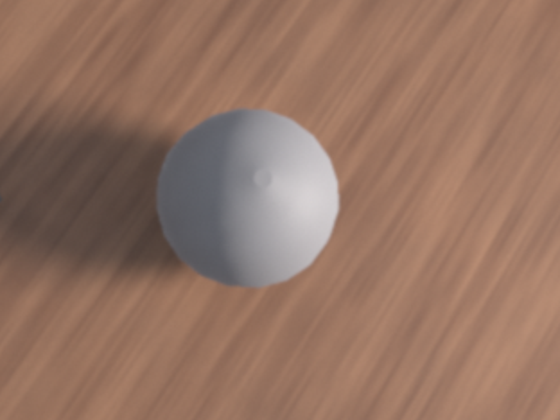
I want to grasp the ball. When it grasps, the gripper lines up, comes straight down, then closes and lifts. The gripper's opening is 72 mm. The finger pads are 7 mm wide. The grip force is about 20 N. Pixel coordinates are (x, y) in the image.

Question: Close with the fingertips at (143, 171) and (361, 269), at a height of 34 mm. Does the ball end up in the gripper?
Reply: Yes
